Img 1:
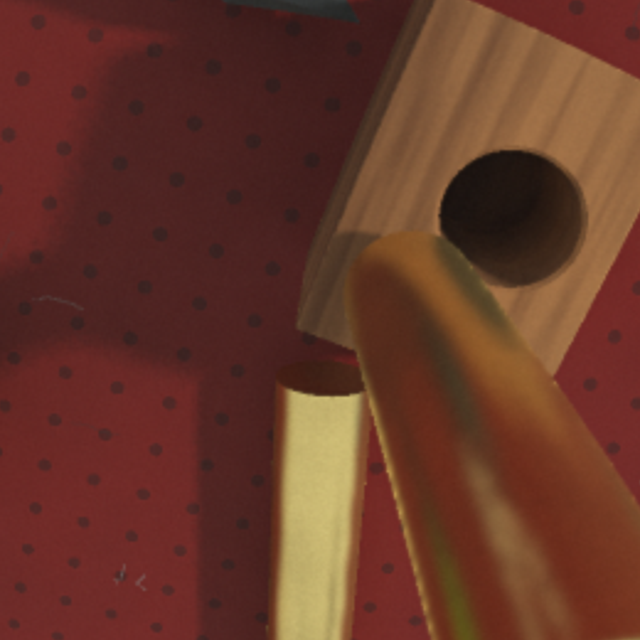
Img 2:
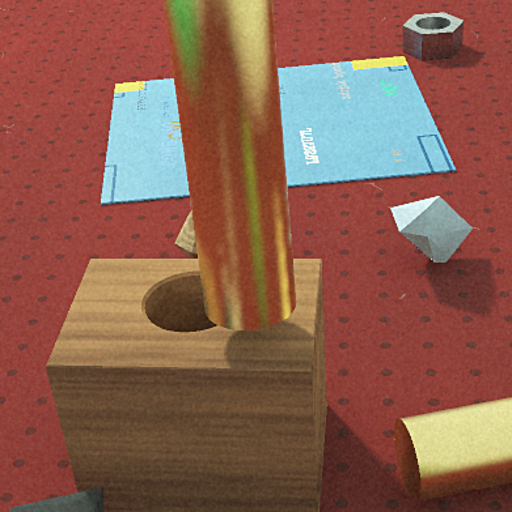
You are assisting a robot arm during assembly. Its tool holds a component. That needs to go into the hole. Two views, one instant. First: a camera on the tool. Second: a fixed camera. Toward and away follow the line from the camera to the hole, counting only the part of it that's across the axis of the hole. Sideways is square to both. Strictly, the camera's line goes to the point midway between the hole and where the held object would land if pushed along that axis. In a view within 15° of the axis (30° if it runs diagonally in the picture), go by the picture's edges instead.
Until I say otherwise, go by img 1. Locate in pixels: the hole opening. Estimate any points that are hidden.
(511, 220)

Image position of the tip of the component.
(410, 294)

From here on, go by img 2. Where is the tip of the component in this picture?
(250, 305)

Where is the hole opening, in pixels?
(191, 300)

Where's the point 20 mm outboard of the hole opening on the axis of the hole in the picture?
(183, 234)

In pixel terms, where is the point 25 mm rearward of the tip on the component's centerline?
(240, 211)

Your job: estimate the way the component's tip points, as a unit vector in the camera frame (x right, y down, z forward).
[0.10, 0.85, 0.52]

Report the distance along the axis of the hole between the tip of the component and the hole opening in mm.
7.5 mm

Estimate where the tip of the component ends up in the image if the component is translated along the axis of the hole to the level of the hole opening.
(252, 329)

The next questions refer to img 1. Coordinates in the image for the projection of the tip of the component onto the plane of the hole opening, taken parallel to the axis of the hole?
(407, 282)

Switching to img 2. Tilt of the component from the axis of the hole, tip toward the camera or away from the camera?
toward

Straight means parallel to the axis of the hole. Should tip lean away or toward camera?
away

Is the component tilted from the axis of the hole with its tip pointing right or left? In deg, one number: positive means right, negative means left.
1

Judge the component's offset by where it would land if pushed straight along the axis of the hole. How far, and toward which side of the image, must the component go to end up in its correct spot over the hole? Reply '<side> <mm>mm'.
left 14.2mm

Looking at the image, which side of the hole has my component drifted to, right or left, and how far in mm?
Right, 14.2 mm

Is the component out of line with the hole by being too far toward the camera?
Yes

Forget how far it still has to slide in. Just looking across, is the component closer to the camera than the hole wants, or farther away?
closer

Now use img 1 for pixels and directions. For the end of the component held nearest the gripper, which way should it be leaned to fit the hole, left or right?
left
